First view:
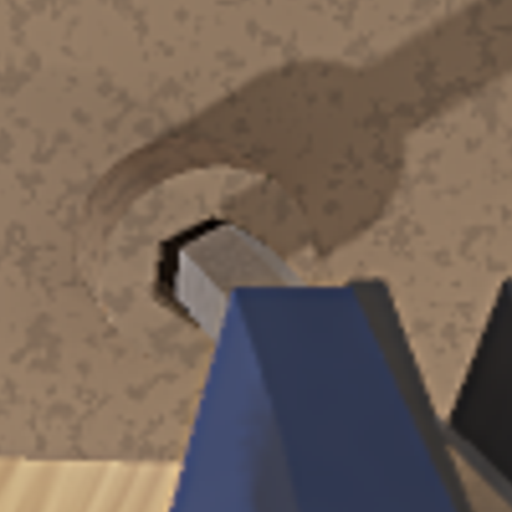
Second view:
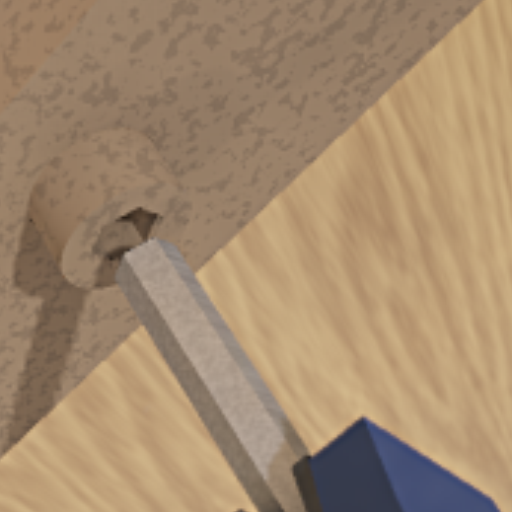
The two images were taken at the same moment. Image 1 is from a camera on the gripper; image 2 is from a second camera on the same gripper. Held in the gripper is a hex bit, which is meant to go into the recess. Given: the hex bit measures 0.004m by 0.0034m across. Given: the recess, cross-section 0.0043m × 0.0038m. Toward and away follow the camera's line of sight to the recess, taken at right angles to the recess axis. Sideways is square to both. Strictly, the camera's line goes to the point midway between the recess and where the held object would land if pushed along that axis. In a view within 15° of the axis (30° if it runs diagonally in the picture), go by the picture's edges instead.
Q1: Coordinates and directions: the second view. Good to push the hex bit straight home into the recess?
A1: Yes. It's lined up and straight, so guide it straight in.
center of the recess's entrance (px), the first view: (207, 270)
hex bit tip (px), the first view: (220, 269)
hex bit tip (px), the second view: (142, 258)
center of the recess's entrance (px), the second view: (126, 238)
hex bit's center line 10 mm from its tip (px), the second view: (222, 384)
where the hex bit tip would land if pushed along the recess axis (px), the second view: (130, 240)
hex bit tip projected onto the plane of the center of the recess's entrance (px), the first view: (209, 258)

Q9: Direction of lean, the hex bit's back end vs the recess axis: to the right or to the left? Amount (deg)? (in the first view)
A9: 0°
